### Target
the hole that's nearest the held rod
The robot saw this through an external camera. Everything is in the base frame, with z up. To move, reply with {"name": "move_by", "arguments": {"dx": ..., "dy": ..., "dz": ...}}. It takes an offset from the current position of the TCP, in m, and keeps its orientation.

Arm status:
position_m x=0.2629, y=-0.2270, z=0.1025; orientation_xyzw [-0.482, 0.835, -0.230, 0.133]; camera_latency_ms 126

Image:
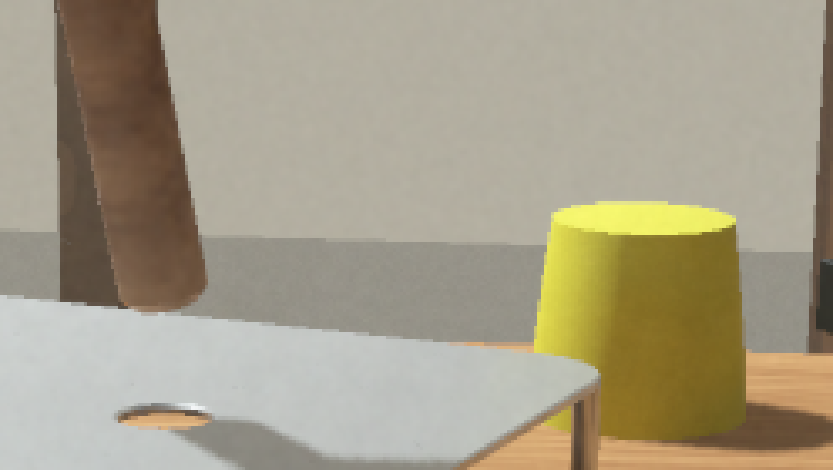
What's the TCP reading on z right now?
0.1025

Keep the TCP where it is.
{"name": "move_by", "arguments": {"dx": 0.0000, "dy": 0.0000, "dz": 0.0000}}
